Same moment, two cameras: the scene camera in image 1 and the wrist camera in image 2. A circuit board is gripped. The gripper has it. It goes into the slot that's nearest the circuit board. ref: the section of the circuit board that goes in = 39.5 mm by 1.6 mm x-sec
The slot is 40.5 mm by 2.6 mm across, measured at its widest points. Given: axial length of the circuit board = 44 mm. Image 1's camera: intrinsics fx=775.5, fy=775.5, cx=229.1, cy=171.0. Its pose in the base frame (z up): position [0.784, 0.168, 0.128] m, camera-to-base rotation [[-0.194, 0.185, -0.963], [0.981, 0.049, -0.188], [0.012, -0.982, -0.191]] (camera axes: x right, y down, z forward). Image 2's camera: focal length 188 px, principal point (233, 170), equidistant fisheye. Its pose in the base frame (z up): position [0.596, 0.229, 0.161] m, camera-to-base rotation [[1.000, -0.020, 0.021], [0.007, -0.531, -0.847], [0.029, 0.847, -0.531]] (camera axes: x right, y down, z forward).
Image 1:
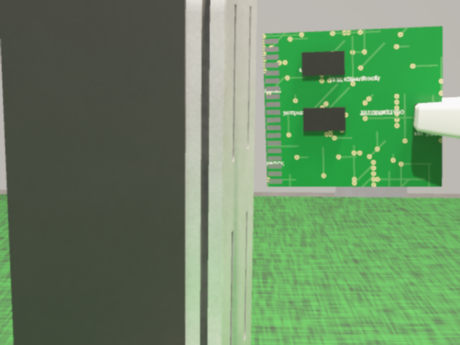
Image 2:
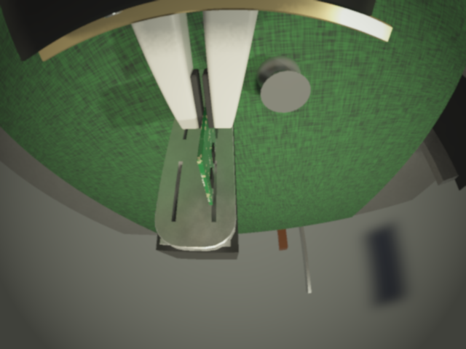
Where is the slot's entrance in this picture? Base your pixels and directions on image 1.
(234, 84)

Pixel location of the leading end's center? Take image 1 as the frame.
(265, 111)

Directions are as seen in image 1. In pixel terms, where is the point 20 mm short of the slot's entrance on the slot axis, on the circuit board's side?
(311, 86)

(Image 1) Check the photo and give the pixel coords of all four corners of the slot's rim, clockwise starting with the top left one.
(234, 4), (236, 4), (234, 160), (232, 162)

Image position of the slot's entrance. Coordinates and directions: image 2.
(214, 188)

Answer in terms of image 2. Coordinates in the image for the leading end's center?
(212, 171)

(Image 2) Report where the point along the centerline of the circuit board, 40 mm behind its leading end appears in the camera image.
(205, 122)

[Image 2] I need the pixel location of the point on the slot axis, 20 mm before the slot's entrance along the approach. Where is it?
(211, 170)

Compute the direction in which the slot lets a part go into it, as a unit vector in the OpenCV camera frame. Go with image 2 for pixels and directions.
[-0.01, 0.53, 0.85]

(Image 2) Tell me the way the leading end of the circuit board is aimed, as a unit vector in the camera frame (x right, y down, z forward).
[-0.02, 0.48, 0.88]

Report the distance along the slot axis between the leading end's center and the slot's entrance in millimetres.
8.1 mm

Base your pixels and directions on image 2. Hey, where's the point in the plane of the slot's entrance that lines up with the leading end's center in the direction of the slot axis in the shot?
(214, 178)

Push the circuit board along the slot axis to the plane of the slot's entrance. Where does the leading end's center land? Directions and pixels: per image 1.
(234, 110)

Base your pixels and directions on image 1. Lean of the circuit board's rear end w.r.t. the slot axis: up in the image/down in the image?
up

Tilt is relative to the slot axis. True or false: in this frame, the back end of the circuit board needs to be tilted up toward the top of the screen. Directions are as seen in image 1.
False

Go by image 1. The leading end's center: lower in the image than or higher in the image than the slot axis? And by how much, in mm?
lower, 6.7 mm

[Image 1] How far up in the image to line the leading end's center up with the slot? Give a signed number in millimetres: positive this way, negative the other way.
6.7

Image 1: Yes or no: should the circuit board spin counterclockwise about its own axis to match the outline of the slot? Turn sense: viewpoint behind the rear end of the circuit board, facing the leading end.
yes

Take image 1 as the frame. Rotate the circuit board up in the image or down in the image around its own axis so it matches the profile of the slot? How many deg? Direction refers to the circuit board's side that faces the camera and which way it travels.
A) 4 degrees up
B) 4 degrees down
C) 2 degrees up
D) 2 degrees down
D

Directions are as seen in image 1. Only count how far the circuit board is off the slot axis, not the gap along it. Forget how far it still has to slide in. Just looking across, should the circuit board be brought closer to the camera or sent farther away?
closer

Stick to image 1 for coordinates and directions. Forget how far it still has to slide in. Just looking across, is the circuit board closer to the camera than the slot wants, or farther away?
farther away

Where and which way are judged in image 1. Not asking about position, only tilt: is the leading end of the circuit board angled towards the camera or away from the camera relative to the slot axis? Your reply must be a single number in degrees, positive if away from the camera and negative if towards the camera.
1

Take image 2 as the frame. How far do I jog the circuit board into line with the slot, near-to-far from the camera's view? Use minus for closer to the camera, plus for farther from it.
-6.7 mm
